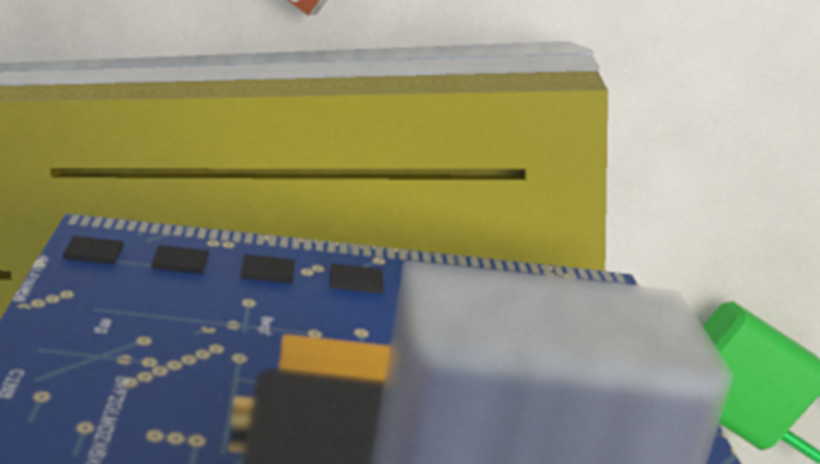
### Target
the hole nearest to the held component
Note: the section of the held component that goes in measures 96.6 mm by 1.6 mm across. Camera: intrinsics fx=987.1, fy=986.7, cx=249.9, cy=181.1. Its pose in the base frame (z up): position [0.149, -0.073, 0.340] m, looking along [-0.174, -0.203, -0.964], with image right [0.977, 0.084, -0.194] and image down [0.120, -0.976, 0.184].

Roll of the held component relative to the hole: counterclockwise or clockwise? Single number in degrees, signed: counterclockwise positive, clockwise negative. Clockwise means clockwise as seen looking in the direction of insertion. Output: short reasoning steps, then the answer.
Across its leading end, its midline runs from (79, 218) to (615, 275)
Matched to the hole, that would run from (83, 257) to (622, 235)
So it's rolled about 10° clockwise
Final answer: -10

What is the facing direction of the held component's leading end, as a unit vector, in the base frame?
[-0.12, 0.20, -0.97]

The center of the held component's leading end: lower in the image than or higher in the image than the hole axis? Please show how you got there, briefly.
Leading end at (344, 246), hole at (270, 173)
Gap along the axis ≈ 23.9 mm
Pushed straight in, it lands at (369, 216)
Its miss has a component of 36.8 px down in the image
Scale that way ≈ 5.01 px/mm
Offset = 36.8 / 5.01 = 7.3 mm
Final answer: lower

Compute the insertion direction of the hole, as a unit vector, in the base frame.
[0.10, 0.01, -1.00]

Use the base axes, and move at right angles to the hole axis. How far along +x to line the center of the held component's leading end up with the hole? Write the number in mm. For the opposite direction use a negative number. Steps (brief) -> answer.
Move right ≈ -19.7 mm, along [0.99, 0.08, 0.10]
Move down in the image ≈ -7.3 mm, along [0.08, -1.00, 0.00]
x: -19.7 × 0.99 + -7.3 × 0.08 = -20.1 mm
Final answer: -20.1

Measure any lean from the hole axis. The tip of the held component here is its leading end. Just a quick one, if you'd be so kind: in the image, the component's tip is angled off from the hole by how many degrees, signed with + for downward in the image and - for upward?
-12°

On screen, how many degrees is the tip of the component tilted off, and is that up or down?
12°, up

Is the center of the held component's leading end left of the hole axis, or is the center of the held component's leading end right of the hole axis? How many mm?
19.7 mm right

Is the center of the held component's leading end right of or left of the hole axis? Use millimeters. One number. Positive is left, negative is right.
-19.7

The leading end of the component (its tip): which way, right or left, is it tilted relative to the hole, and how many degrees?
Left, 12°

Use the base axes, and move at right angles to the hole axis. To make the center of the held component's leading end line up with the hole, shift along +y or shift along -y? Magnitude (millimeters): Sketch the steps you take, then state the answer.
Move right ≈ -19.7 mm, along [0.99, 0.08, 0.10]
Move down in the image ≈ -7.3 mm, along [0.08, -1.00, 0.00]
y: -19.7 × 0.08 + -7.3 × -1.0 = 5.7 mm
Final answer: 5.7 mm +y
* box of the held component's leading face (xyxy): [79, 214, 616, 280]
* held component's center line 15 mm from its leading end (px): (344, 289)
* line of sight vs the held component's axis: 26°
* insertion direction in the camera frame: [0.29, -0.18, 0.94]
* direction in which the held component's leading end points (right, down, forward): [0.08, -0.39, 0.92]
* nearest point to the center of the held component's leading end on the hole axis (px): (234, 197)
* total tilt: 17°
